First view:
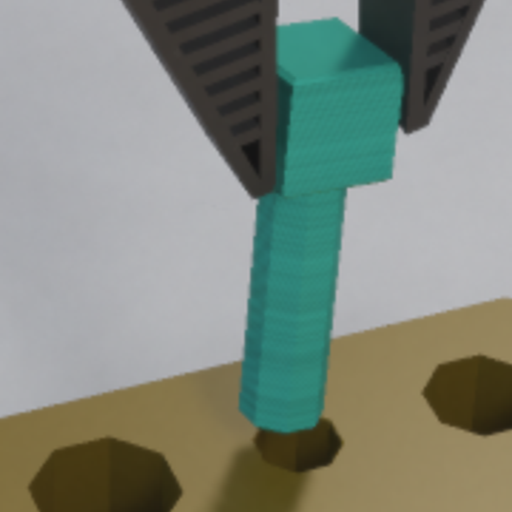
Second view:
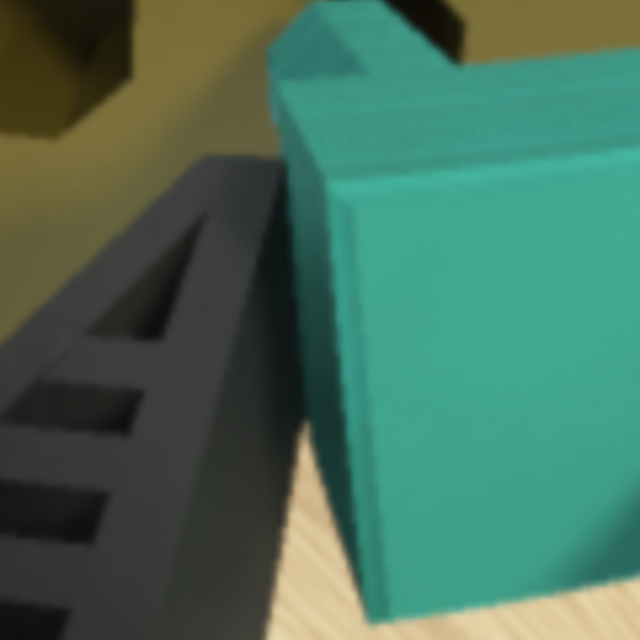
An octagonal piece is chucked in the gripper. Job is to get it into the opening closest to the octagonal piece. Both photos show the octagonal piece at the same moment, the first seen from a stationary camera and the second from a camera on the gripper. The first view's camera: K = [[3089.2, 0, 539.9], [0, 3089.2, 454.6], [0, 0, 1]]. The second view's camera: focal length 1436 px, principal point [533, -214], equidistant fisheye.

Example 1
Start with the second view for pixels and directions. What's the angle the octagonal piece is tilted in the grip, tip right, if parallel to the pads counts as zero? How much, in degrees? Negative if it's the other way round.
-16
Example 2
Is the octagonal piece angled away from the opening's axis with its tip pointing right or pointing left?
left
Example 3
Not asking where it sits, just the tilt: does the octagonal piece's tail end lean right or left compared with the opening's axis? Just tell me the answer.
right
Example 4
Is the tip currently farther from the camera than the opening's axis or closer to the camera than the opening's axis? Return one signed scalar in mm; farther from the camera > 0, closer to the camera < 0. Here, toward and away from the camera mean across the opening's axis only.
-0.6
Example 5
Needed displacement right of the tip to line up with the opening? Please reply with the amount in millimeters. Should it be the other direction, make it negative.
+3.9
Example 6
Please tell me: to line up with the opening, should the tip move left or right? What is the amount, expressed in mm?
3.9 mm right
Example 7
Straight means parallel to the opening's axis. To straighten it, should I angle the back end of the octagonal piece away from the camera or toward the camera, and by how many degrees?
Away from the camera, 10 degrees
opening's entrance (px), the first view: [298, 441]
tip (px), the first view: [280, 414]
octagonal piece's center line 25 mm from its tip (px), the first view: [292, 297]
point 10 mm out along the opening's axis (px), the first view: [300, 402]
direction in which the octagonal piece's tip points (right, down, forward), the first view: [-0.13, 0.85, 0.50]
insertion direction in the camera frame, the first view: [-0.10, 0.72, 0.69]
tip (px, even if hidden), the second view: [346, 74]
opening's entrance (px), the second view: [385, 49]
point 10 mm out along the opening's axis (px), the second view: [388, 86]
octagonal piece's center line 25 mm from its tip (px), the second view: [394, 138]
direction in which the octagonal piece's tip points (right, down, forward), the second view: [-0.27, 0.00, 0.96]
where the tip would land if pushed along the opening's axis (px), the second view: [345, 45]
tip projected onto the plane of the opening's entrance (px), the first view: [278, 445]
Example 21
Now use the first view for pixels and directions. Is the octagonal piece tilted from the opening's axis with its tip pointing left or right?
left
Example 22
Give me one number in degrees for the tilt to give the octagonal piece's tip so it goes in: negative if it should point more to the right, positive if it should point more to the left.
-2°
